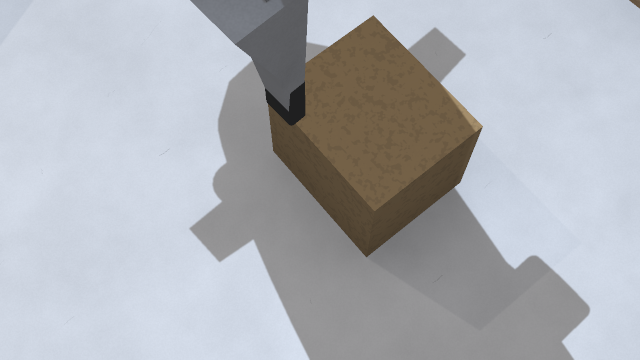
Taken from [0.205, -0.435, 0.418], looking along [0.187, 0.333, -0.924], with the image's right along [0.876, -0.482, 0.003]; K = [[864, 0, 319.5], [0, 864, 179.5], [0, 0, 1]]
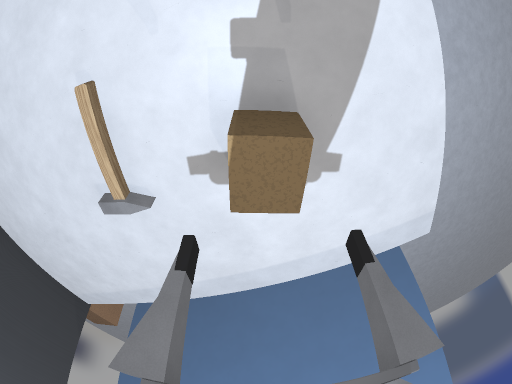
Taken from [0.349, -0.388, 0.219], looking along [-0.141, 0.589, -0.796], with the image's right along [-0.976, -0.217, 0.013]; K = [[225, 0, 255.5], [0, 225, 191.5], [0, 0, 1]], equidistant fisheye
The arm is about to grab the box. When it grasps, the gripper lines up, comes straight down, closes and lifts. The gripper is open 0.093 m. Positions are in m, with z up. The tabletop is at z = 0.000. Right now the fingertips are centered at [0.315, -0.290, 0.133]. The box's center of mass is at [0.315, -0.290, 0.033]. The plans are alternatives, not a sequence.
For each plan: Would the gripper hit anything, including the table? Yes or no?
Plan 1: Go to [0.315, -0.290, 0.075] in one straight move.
No
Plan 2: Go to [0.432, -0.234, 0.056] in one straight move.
No
